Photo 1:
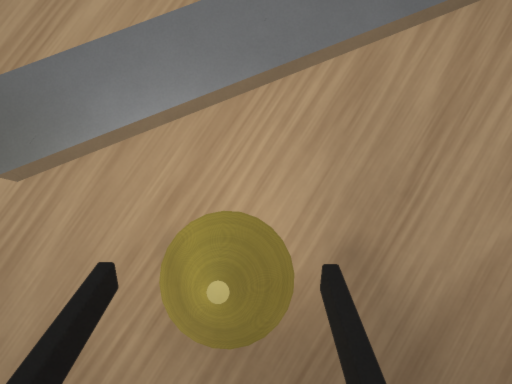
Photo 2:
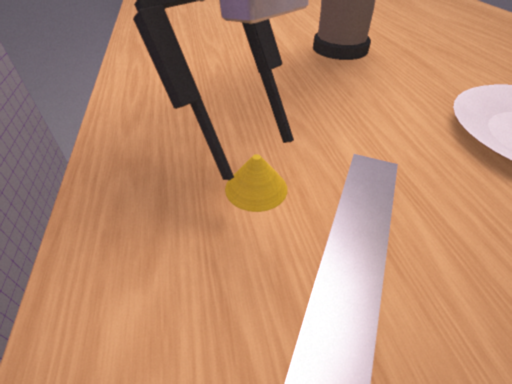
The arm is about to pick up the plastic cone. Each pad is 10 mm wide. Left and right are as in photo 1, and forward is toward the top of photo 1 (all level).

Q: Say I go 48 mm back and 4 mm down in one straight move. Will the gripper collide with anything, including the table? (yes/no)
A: no
